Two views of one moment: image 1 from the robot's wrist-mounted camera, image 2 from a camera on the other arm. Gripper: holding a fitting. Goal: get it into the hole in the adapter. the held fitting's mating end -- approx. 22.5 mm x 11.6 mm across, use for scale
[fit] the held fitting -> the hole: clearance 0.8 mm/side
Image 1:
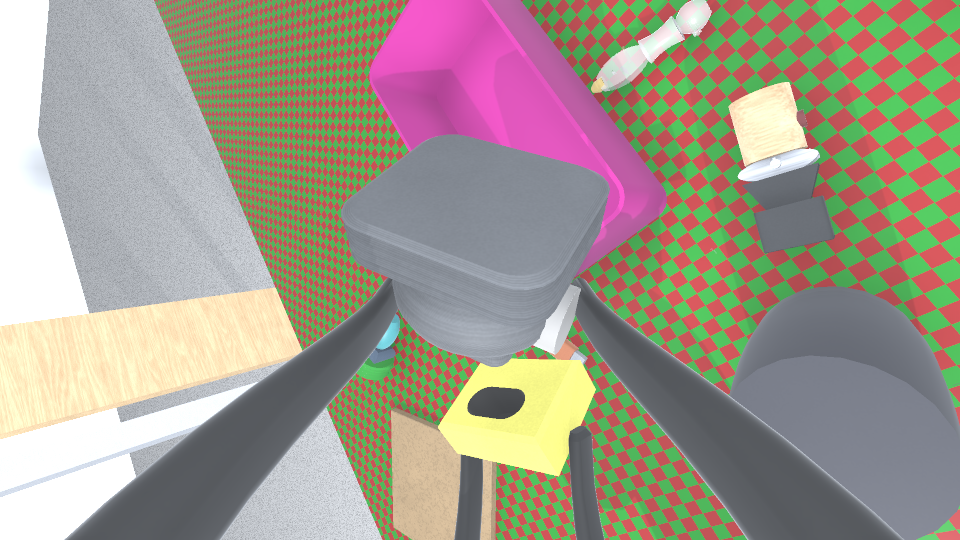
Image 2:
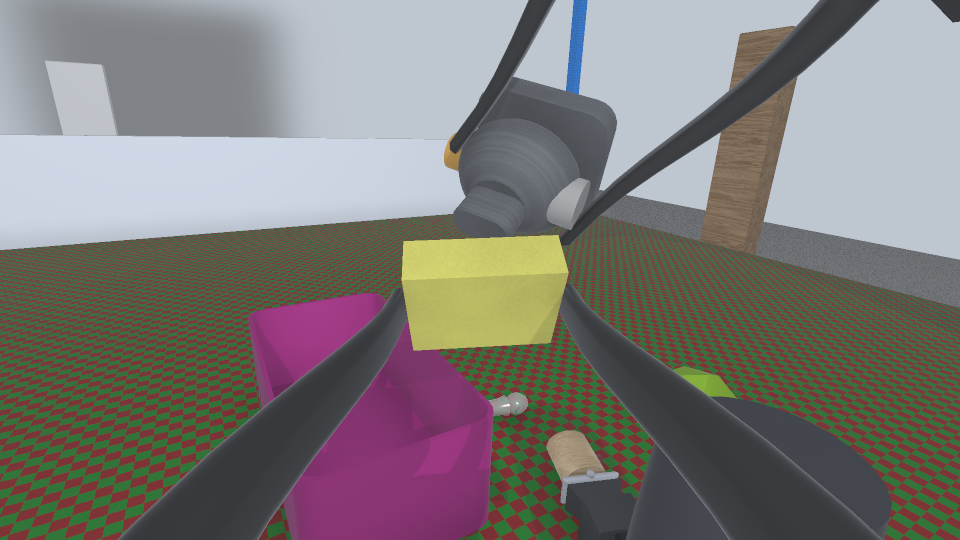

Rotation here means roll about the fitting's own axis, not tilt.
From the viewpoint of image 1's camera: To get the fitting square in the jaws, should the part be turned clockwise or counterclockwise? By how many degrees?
counterclockwise, 28.2 degrees

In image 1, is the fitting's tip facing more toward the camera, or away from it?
away

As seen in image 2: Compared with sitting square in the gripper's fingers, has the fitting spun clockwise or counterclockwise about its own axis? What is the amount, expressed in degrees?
counterclockwise, 28.2 degrees
